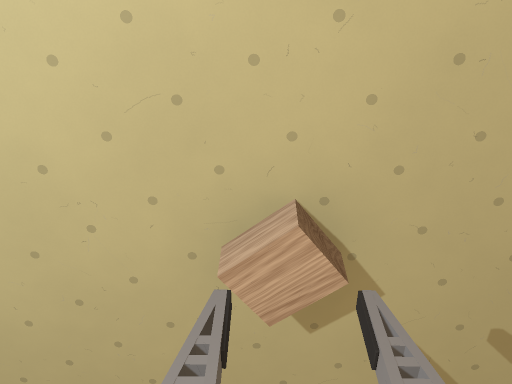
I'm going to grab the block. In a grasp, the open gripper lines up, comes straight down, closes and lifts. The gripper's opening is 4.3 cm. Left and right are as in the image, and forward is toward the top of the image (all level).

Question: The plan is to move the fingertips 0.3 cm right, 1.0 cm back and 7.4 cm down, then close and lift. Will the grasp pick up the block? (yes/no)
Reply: no

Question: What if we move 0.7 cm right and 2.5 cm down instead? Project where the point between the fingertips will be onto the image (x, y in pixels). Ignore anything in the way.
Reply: [308, 254]

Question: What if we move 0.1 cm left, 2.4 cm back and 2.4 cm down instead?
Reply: [284, 302]
